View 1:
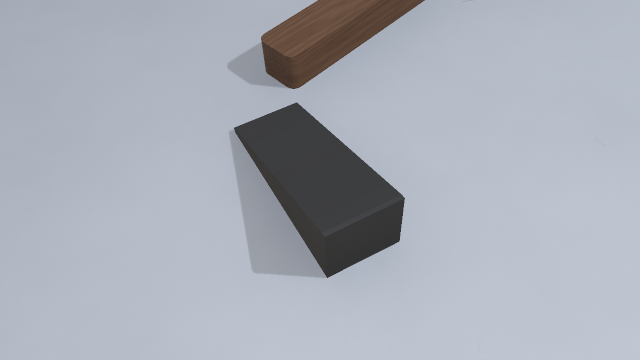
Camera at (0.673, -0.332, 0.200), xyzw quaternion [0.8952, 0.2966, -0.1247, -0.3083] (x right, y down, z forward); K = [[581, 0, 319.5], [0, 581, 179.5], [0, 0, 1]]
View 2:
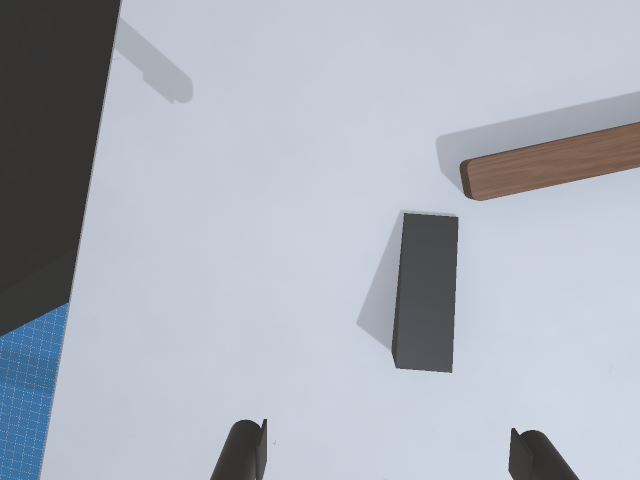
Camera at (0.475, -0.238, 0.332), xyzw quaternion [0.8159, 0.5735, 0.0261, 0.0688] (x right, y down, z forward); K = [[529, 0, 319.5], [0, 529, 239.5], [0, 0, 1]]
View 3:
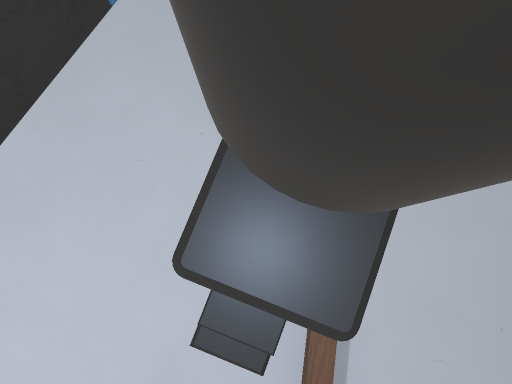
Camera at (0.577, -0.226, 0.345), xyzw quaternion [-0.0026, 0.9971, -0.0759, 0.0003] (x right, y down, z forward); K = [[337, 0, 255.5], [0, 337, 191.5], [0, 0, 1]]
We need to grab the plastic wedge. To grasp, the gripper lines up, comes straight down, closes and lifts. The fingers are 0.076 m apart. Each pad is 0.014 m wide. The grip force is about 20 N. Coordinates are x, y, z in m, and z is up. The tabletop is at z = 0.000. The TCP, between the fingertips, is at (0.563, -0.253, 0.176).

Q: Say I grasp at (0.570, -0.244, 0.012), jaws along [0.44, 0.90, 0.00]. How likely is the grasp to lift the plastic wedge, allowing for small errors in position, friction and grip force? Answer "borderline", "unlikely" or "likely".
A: unlikely
